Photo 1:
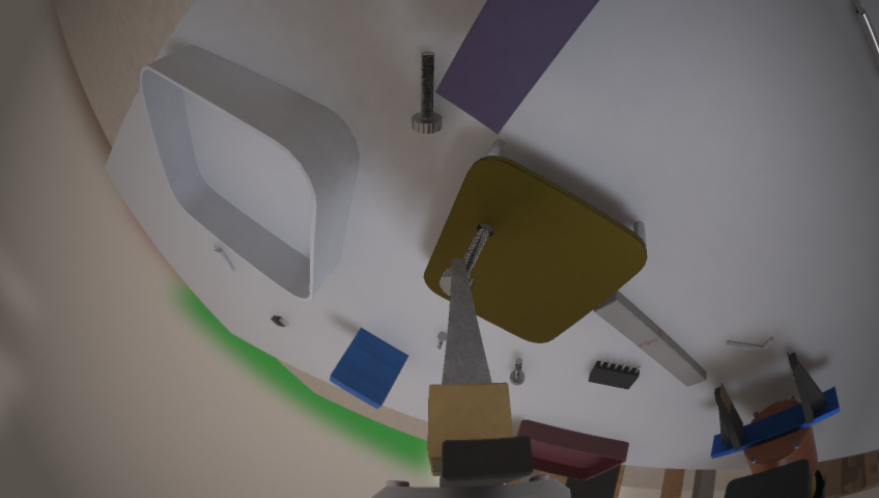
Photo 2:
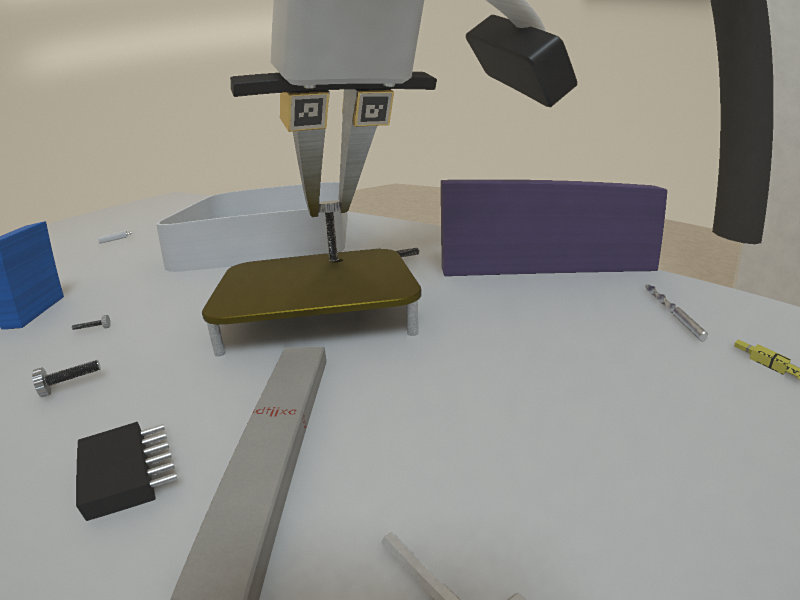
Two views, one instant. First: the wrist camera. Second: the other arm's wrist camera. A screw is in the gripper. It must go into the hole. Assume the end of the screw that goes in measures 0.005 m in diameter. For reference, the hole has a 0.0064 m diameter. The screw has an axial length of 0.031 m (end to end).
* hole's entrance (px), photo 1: x=485, y=230
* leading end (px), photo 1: x=483, y=233
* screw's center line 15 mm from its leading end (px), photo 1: x=470, y=258
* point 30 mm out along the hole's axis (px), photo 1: x=459, y=284
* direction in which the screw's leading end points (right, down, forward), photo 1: [0.42, -0.65, 0.63]
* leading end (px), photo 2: x=333, y=260
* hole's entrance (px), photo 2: x=337, y=260
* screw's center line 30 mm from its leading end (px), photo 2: x=328, y=203
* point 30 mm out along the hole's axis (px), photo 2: x=332, y=203
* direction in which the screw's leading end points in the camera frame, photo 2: [0.05, 0.93, 0.36]
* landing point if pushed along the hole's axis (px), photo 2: x=333, y=260
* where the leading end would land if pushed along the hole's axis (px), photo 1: x=483, y=232

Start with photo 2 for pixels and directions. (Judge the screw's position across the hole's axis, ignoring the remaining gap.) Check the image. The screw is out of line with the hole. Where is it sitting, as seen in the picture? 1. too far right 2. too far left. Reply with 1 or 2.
2

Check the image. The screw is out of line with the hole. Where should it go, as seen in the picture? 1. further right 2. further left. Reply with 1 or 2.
1
